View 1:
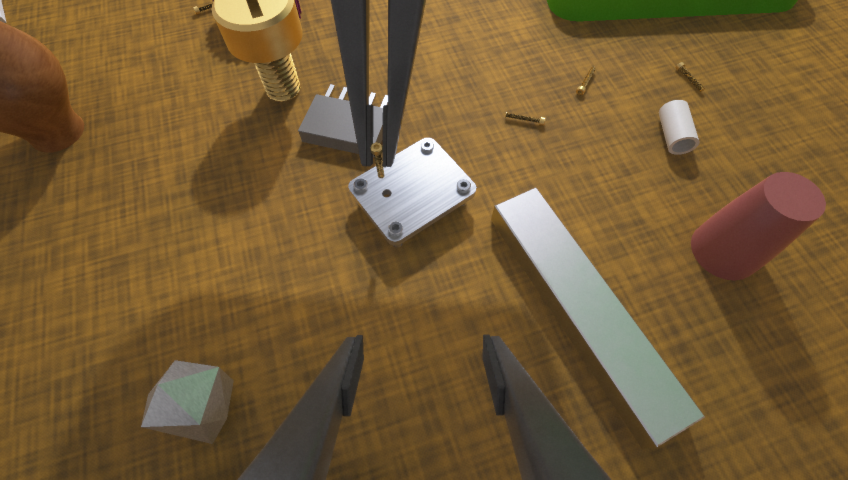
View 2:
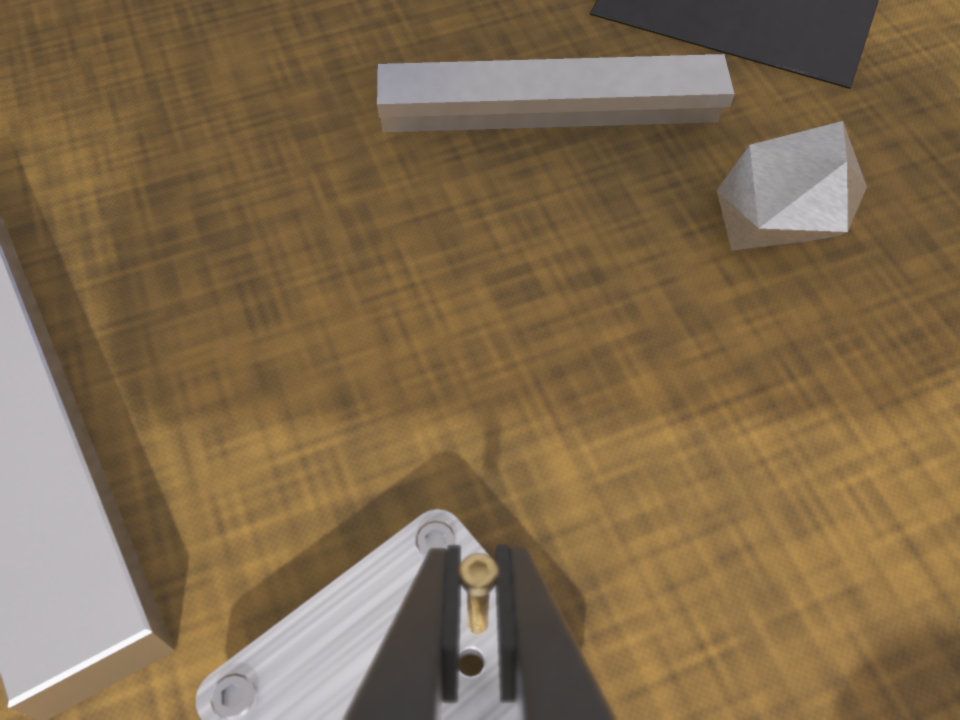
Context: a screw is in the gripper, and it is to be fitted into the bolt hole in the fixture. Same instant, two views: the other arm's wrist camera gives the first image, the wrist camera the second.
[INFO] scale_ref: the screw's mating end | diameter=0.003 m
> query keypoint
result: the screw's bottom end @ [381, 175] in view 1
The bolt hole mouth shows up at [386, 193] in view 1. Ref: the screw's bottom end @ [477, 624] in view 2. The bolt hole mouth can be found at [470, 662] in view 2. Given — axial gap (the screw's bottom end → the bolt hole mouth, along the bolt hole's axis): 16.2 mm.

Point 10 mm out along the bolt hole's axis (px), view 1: [385, 180]
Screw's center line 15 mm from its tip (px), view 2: [478, 588]
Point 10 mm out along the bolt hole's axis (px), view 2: [470, 647]
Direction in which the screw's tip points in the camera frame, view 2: [-0.01, 0.55, 0.84]
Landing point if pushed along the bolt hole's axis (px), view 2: [477, 651]
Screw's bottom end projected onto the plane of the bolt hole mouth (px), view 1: [384, 196]

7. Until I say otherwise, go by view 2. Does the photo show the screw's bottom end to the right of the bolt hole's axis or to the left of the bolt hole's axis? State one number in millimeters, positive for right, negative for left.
+1.1

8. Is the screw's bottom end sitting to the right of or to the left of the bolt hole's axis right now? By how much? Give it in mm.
1.1 mm right

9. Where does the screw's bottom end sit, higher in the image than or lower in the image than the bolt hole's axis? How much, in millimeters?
1.7 mm higher

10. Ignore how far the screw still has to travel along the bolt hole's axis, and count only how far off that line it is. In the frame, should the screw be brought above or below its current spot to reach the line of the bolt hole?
Below

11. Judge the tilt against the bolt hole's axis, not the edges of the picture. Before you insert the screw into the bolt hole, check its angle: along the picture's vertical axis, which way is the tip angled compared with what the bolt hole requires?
Down

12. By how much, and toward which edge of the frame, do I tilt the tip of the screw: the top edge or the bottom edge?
3.0° toward the top edge

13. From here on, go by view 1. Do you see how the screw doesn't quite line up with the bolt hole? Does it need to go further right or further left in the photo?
It needs to go further right.

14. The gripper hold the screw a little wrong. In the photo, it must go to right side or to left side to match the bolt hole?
Right side
